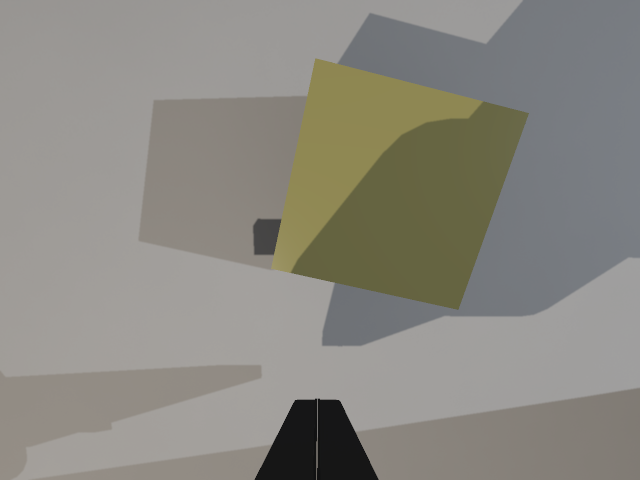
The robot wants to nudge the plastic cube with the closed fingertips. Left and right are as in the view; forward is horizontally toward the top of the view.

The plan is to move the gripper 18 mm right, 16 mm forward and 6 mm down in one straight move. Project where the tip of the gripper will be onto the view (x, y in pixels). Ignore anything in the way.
[371, 352]

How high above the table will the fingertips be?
20 mm

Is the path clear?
Yes.

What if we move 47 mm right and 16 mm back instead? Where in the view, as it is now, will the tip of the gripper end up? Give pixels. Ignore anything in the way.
[452, 445]

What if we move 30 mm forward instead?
[317, 322]

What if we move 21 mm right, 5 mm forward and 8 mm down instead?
[376, 376]

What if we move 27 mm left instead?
[237, 405]
